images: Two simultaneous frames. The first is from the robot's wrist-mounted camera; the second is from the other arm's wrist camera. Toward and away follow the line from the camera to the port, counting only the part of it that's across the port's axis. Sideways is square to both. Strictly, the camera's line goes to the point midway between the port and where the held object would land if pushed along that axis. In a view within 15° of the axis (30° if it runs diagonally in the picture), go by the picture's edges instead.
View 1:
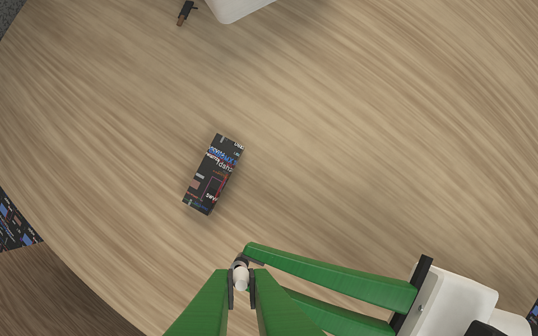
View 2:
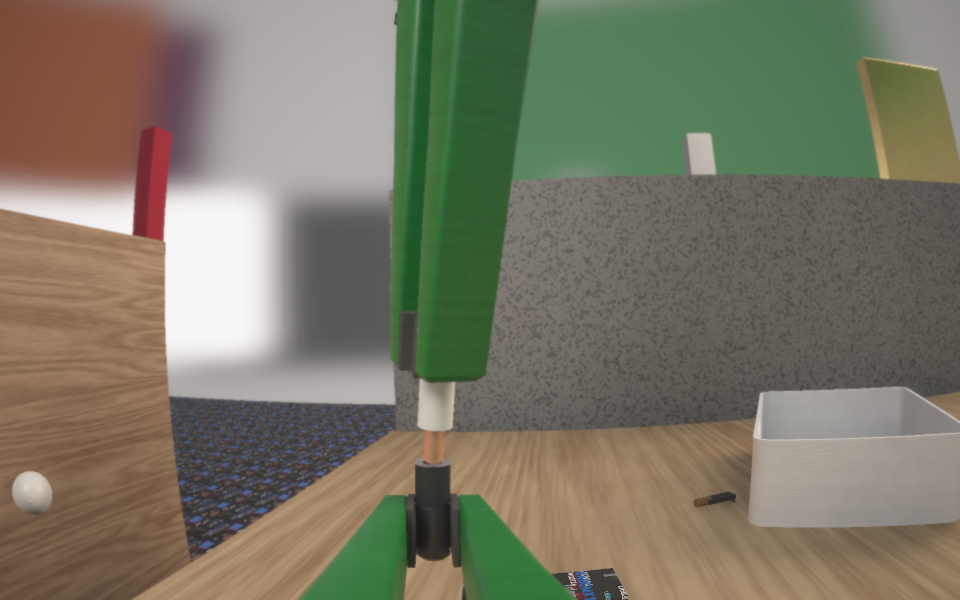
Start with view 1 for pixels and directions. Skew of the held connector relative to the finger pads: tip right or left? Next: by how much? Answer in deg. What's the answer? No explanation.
0.0°
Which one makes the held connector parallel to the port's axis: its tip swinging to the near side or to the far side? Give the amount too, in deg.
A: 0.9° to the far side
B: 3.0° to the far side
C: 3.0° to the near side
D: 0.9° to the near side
C
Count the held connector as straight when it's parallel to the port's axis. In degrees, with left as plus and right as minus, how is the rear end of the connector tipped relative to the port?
-5.9°
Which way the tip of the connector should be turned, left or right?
It should be turned to the right.
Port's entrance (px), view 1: (238, 269)
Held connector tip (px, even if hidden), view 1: (240, 269)
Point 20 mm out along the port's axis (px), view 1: (234, 278)
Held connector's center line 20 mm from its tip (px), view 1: (241, 278)
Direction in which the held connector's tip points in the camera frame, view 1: [-0.10, 0.08, 0.99]
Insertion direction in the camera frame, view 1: [0.02, 0.07, 1.00]
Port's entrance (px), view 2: (432, 462)
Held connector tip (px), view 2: (433, 462)
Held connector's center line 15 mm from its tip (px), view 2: (435, 412)
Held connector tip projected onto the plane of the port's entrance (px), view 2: (433, 463)
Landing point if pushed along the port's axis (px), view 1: (240, 269)
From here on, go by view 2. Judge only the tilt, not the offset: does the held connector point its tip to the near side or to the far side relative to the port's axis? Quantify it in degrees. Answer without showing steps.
Far side, 5.9°
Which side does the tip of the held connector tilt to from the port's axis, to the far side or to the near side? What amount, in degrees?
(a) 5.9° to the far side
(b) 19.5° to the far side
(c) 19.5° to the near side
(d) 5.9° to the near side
a
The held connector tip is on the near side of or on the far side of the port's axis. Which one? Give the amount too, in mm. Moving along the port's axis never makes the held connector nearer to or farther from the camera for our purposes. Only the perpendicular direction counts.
Near side, 1.4 mm
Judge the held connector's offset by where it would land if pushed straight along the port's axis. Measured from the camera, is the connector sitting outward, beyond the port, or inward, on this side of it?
Inward
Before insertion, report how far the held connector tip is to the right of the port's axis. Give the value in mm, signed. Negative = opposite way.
0.2
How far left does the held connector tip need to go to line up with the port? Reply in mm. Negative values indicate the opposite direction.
0.2
